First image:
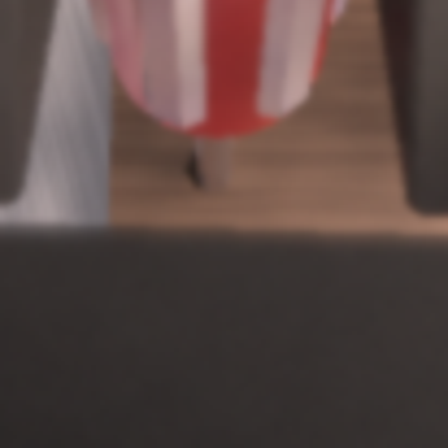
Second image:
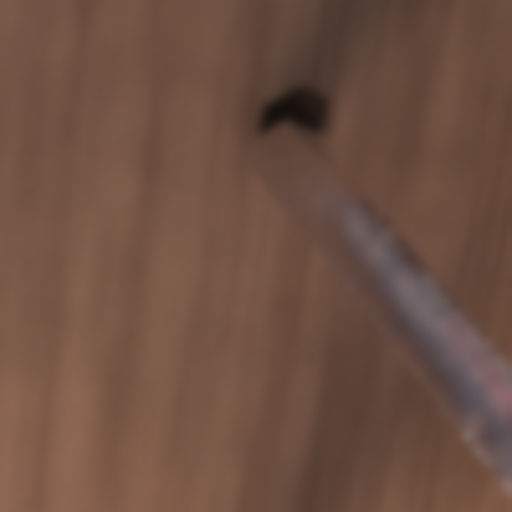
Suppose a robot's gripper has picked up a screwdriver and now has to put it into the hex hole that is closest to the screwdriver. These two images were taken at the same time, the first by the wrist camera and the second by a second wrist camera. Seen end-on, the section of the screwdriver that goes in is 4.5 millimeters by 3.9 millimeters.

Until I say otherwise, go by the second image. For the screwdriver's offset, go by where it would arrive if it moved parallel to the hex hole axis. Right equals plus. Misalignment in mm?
-1.9 mm
